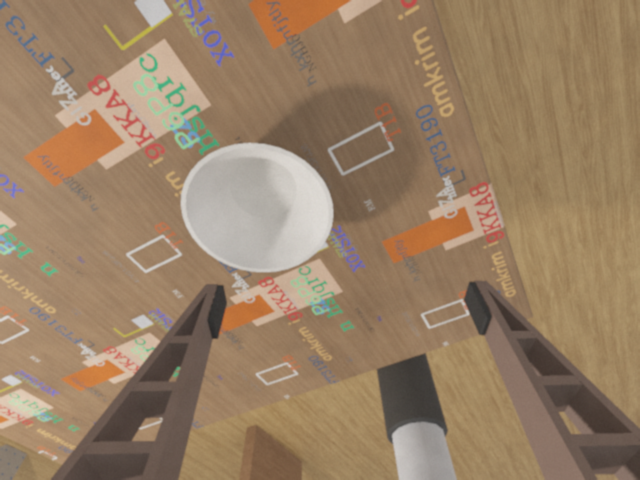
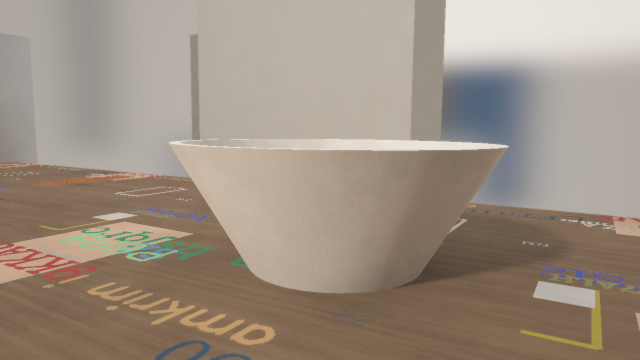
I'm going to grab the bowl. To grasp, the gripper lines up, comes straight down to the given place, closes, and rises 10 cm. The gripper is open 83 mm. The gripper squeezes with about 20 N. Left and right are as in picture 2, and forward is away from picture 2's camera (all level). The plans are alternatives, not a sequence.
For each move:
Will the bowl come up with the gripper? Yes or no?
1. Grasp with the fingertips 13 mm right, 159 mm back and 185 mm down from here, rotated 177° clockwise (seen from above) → No
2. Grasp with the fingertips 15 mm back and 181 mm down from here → No
